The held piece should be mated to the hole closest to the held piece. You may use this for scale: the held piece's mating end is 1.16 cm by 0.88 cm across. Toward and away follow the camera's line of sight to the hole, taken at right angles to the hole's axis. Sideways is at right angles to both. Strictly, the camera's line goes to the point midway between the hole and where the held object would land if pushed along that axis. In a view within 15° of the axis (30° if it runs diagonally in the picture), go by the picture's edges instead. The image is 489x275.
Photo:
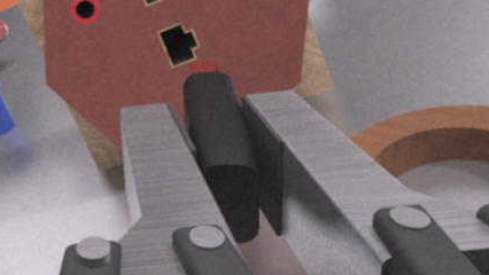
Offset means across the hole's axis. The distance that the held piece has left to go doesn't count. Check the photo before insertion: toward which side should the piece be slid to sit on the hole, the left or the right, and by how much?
The left, 2.2 mm
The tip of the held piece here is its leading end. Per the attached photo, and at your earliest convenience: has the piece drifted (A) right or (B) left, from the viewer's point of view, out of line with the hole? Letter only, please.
A
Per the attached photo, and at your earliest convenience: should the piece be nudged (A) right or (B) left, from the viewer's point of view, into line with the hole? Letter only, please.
B
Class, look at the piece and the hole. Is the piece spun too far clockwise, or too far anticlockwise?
clockwise
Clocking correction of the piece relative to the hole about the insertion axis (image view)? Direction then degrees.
CCW 18 deg
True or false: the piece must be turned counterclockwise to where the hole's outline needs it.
True
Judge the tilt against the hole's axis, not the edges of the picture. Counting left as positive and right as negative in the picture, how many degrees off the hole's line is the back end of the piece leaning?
6°
